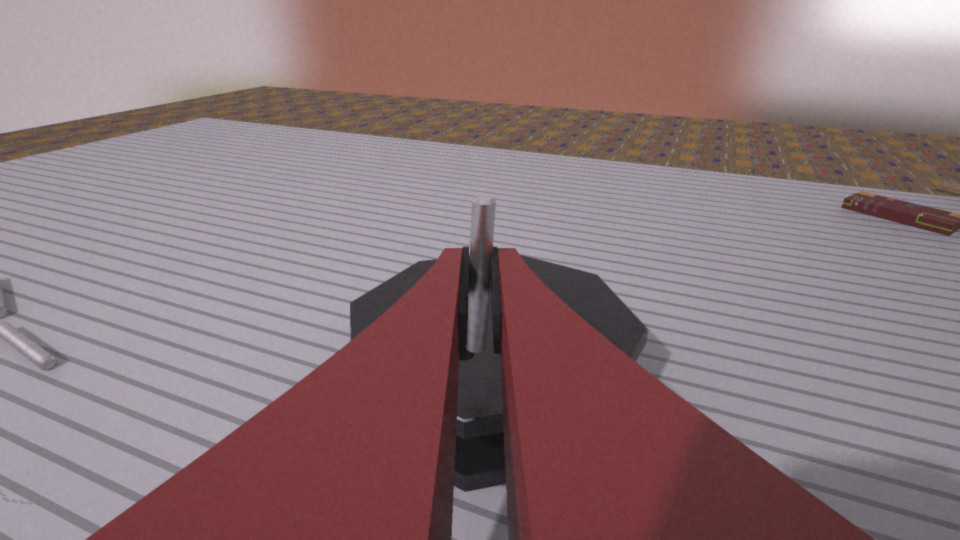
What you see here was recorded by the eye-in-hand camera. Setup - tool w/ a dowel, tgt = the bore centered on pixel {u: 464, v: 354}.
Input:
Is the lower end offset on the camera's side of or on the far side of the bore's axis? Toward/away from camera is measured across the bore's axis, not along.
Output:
Camera's side
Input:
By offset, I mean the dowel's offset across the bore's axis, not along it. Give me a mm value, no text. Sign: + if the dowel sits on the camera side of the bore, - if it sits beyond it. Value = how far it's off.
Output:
11
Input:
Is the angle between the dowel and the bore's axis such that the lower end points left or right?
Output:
Left
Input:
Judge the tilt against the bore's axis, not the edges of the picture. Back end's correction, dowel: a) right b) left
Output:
b
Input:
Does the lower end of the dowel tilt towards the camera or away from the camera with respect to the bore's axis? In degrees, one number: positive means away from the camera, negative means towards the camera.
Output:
0
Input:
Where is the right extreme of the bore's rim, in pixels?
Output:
(474, 354)
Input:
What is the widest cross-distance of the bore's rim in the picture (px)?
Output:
20
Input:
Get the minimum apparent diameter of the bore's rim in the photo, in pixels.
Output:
12
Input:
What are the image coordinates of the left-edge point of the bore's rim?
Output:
(454, 354)
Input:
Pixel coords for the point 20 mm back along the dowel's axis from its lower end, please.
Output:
(479, 279)
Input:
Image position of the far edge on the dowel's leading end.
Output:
(475, 344)
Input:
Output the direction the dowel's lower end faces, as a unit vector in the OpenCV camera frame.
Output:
[-0.05, 0.89, 0.46]
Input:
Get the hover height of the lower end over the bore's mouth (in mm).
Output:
10
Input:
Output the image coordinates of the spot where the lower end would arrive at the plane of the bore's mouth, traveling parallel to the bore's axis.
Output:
(476, 380)
